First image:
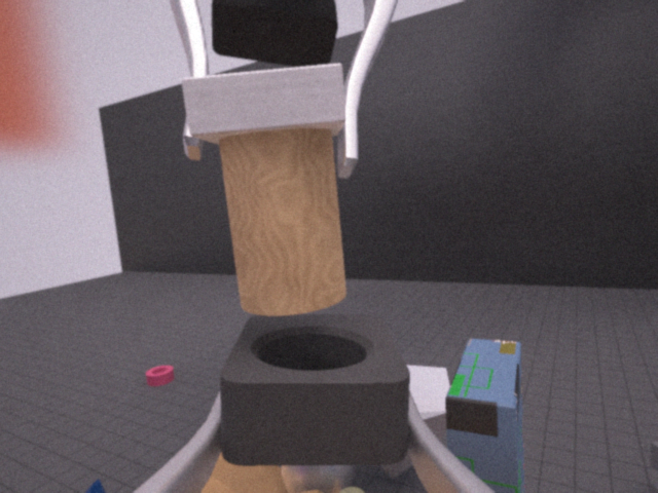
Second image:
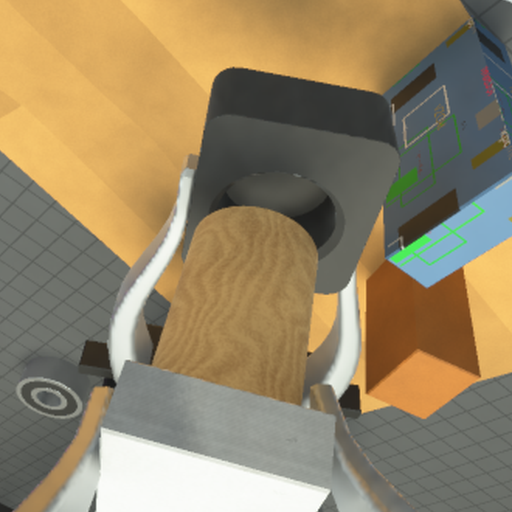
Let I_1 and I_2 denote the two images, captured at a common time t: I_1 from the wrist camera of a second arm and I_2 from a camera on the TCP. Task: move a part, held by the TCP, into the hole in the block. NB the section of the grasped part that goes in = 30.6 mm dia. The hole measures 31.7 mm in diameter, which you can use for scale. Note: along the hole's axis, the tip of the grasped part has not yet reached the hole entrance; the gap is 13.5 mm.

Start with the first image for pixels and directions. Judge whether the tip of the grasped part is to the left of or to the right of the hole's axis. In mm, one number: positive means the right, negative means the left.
-5
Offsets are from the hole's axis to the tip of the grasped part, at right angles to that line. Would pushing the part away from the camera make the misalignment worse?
Yes
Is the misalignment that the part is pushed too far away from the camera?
Yes
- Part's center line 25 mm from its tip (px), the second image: (235, 339)
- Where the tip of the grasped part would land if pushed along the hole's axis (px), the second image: (256, 213)
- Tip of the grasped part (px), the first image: (294, 297)
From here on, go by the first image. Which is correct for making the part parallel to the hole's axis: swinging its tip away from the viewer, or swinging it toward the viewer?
Toward
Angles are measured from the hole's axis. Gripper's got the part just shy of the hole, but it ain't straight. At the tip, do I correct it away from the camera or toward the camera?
Toward
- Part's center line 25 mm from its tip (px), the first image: (284, 213)
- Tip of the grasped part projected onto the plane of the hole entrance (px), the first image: (294, 342)
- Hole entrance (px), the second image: (275, 224)
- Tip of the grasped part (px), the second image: (254, 252)
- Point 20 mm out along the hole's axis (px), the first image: (313, 277)
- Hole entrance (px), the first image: (312, 345)
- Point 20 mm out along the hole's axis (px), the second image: (273, 283)
